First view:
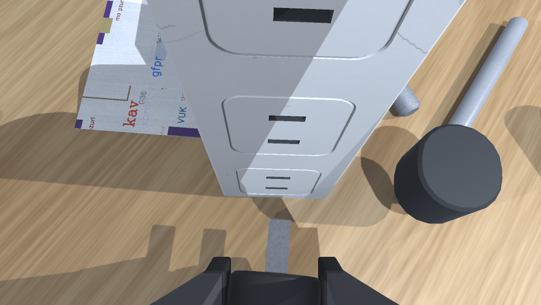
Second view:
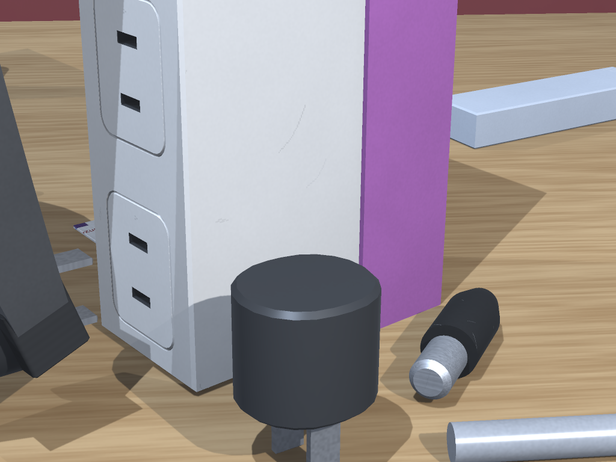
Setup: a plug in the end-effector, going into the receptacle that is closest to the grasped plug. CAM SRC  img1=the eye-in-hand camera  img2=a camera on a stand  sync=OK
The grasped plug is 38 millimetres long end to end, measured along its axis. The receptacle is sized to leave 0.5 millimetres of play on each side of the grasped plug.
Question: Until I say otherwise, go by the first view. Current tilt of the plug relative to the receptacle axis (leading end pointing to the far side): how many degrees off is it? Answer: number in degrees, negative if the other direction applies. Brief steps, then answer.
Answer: If it were straight, the plug would be seen about 81° from end-on
It's seen about 80° from end-on
Its tail end leans 81 - 80 = 1° to the near side, so its leading end points to the far side
So: 1
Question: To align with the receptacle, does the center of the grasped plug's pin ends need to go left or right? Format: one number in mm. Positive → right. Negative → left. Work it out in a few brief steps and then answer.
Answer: Leading end at (279, 222), receptacle at (277, 183)
Gap along the axis ≈ 12.6 mm
Pushed straight in, it lands at (280, 182)
Its miss has a component of 3.3 px right
Scale that way ≈ 3.14 px/mm
Offset = 3.3 / 3.14 = 1.1 mm
So: -1.1
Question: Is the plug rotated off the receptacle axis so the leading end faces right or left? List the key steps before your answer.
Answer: Leading end at (279, 222)
20 mm back along its center line: (274, 291)
If it were straight, that would be at (278, 292)
The difference has a component of 4.3 px left
At about 3.46 px/mm, that's 4.3 / 3.46 = 1.2 mm
Its tail end leans asin(1.2 / 20) = 3° that way, so its leading end points right
So: Right
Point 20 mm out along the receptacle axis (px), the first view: (276, 247)
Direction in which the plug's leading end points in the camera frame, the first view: [0.08, -0.94, 0.34]
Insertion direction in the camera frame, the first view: [0.02, -0.94, 0.33]
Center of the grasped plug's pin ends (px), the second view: (89, 284)
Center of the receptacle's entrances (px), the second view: (139, 270)
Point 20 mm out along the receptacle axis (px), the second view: (54, 296)
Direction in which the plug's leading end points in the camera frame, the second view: [0.81, -0.22, 0.55]
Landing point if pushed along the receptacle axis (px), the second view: (142, 268)
